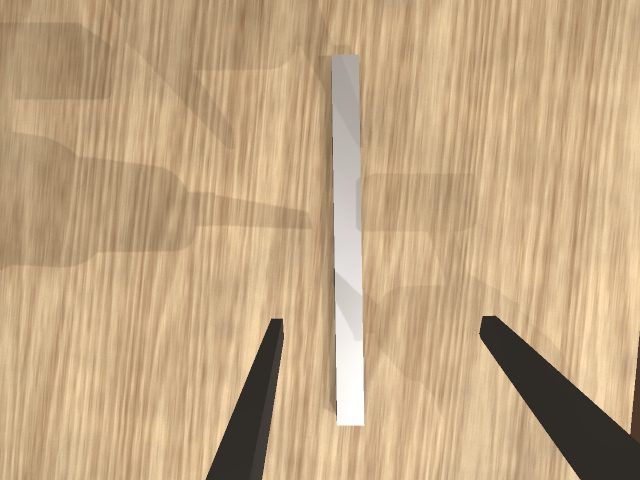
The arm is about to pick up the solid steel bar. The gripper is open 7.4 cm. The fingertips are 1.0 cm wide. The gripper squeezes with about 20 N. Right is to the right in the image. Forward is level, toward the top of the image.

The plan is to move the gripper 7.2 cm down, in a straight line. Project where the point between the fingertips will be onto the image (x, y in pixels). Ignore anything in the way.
[359, 292]

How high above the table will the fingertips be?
3.1 cm

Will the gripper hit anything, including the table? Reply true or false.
false

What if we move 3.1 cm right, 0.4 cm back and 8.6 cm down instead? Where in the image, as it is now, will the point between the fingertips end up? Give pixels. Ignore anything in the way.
[404, 295]

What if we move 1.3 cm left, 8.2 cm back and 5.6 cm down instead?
[339, 444]
